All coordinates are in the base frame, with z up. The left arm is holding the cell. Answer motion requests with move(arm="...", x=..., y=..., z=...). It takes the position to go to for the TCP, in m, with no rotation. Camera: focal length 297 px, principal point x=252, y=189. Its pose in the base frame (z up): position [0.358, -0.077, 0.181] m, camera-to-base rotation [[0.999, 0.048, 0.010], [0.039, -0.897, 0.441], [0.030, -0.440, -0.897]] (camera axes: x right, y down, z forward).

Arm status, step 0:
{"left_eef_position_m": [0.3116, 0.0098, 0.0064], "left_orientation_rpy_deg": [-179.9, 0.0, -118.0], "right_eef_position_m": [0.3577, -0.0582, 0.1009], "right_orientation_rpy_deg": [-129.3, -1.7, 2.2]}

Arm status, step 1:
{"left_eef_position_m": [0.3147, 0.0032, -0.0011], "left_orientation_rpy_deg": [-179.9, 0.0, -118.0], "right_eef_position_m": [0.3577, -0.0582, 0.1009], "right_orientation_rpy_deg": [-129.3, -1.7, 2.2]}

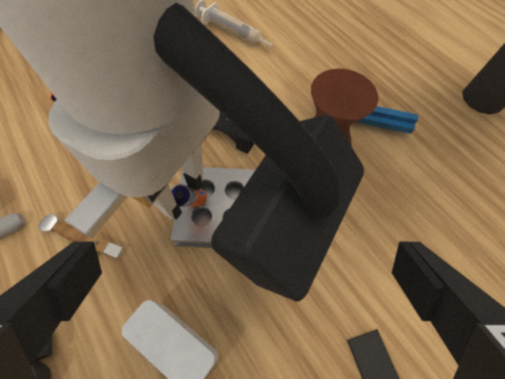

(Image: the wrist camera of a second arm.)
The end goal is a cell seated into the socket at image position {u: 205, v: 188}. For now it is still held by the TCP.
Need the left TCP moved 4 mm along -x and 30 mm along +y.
move(arm="left", x=0.3107, y=0.0332, z=-0.0011)

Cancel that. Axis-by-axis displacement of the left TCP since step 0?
[0.0031, -0.0066, -0.0075]

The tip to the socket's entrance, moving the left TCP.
move(arm="left", x=0.3186, y=0.0133, z=-0.0045)
